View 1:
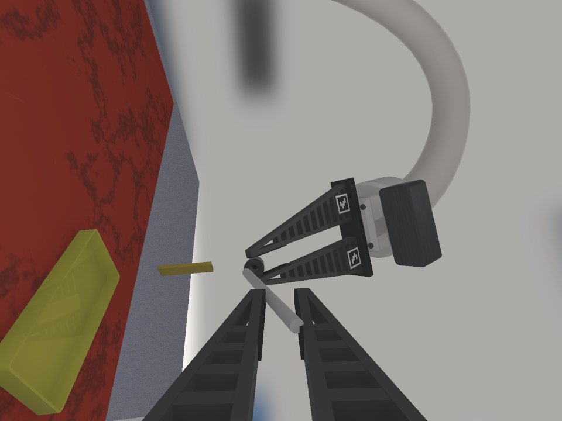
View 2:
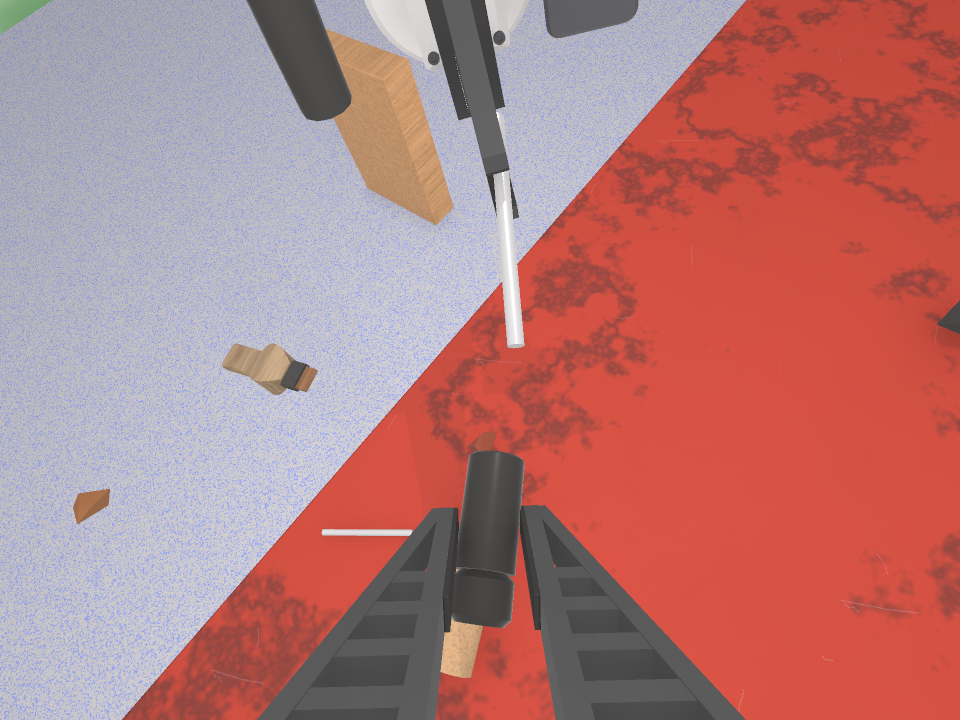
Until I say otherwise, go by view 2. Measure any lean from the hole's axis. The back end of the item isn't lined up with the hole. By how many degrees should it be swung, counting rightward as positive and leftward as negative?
+10°
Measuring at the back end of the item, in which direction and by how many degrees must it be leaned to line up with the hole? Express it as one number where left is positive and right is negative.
-10°
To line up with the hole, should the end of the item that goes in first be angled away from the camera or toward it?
toward
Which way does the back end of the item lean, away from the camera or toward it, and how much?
Toward the camera, 13 degrees.
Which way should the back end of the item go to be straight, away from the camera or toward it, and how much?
Away from the camera, 13 degrees.
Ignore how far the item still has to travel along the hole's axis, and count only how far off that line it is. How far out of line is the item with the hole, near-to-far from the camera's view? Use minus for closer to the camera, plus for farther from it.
+2.5 mm
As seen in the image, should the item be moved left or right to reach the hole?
Left
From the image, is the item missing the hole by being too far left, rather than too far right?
No
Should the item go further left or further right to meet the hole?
left
